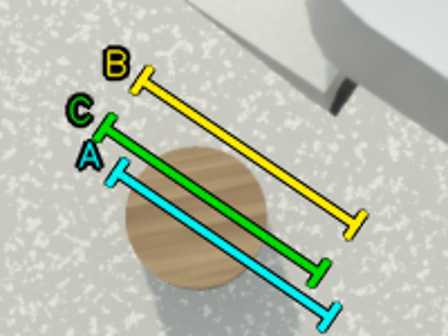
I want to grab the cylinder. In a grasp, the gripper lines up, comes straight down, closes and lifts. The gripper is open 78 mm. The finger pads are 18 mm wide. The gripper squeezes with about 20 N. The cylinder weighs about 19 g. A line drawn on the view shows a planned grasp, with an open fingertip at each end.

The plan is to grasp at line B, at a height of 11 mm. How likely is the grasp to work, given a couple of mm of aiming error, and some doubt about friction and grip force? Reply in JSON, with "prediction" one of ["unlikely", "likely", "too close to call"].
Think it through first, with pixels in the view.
Open fingertips: [141, 80] and [355, 225]
Way in: clear.
The fingers overlap it by 13 mm from their tips.
They meet a corner or a slope.
That's too steep for friction to hold.
Answer: {"prediction": "unlikely"}
